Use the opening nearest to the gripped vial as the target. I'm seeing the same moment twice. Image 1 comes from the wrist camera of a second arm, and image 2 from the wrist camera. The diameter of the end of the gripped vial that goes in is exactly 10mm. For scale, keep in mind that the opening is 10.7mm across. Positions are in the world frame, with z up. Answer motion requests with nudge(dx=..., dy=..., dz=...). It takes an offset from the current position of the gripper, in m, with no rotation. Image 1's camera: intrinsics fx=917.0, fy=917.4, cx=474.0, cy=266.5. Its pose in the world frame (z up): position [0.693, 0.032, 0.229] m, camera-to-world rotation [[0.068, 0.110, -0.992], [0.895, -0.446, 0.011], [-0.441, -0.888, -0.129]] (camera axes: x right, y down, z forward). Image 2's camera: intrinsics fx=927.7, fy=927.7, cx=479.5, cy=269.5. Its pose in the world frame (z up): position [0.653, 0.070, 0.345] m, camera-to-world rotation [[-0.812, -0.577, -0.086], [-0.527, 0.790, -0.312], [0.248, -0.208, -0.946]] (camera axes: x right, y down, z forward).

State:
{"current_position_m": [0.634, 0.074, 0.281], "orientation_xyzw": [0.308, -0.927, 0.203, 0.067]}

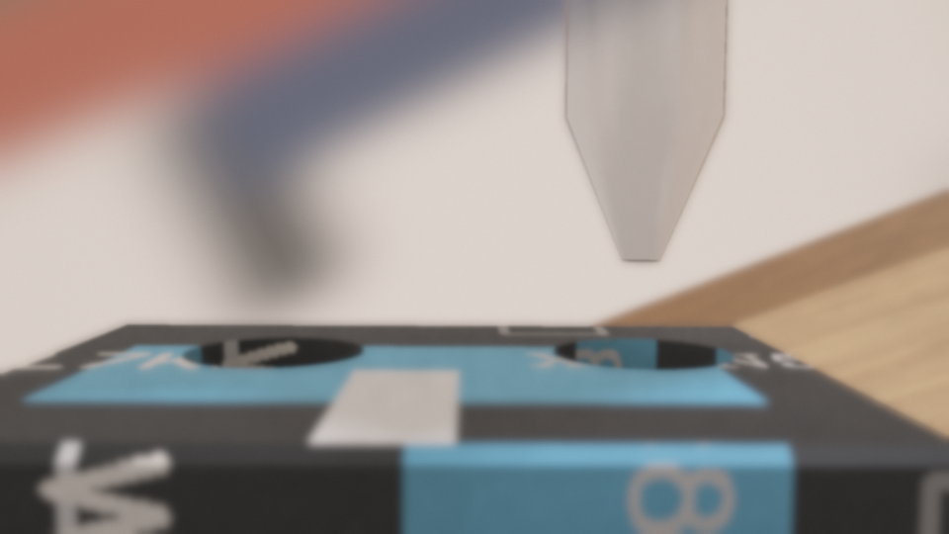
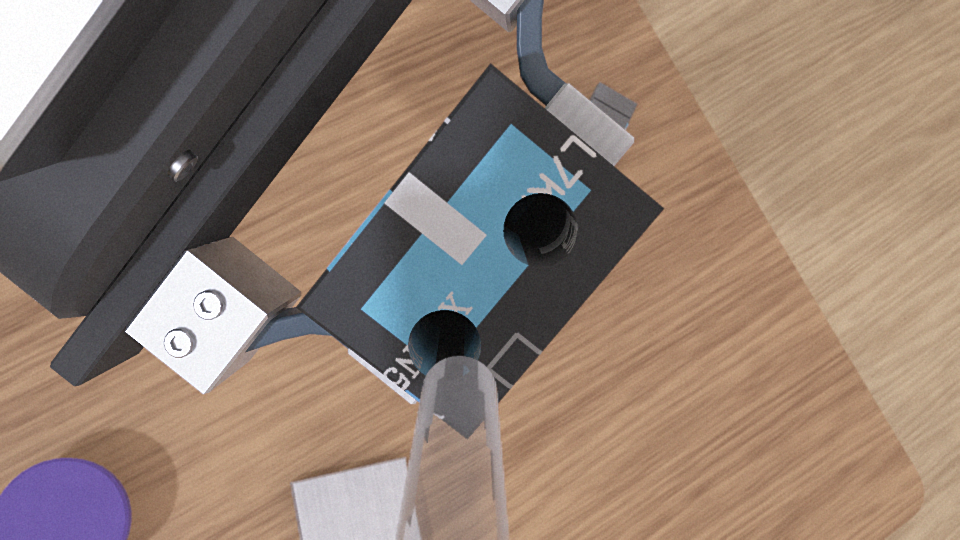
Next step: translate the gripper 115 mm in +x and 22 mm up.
nudge(dx=0.115, dy=0.000, dz=0.022)
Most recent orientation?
[0.308, -0.927, 0.203, 0.067]
